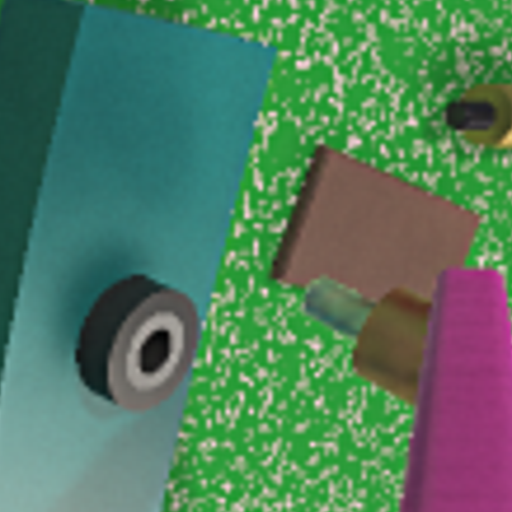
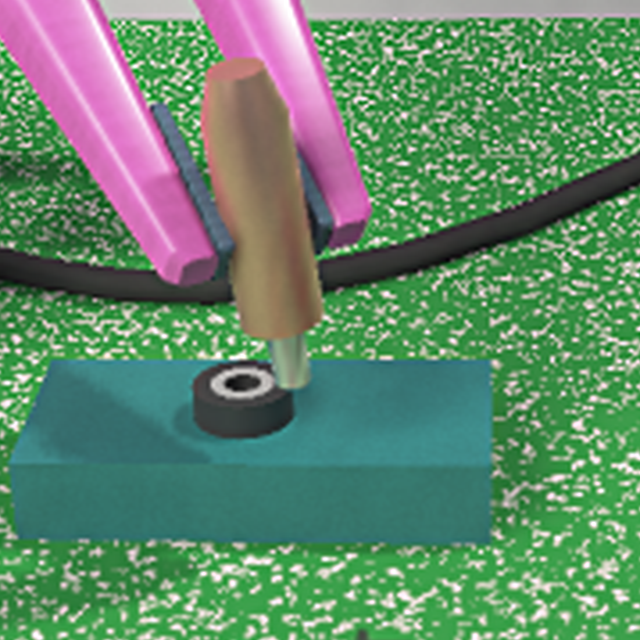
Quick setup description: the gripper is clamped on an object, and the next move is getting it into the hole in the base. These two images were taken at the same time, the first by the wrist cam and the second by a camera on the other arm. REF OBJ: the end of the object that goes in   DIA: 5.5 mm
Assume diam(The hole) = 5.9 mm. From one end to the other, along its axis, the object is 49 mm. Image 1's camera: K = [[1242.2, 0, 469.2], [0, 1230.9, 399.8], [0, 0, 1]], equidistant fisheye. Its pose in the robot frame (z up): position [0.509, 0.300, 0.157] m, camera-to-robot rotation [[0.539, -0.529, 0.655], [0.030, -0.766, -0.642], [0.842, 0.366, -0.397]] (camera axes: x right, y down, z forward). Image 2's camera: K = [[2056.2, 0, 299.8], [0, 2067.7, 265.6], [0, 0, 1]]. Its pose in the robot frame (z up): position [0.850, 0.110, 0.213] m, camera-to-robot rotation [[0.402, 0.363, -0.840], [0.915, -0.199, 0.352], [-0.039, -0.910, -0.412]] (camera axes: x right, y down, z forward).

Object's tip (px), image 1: (311, 293)
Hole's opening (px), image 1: (155, 351)
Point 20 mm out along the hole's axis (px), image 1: (283, 413)
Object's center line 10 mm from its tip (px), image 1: (375, 328)
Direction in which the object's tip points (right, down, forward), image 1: [-0.83, -0.46, 0.31]
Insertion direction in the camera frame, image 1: [-0.84, -0.37, 0.40]
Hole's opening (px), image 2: (242, 383)
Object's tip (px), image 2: (294, 383)
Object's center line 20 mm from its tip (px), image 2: (271, 262)
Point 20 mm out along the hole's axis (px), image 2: (235, 264)
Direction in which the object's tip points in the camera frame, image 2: [0.16, 0.88, 0.45]
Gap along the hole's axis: 8.7 mm
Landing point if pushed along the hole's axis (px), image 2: (296, 436)
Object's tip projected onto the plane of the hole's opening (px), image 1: (258, 271)
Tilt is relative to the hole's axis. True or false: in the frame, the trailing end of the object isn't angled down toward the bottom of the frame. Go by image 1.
False
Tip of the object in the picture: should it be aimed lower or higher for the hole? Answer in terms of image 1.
lower
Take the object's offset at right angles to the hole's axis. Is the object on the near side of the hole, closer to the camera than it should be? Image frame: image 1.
No
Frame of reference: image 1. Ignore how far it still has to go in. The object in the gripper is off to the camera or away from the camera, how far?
Away from the camera, 13.0 mm.
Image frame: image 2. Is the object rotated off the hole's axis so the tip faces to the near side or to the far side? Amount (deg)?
Far side, 2.7°
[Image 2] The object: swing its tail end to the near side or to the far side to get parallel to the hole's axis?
Far side
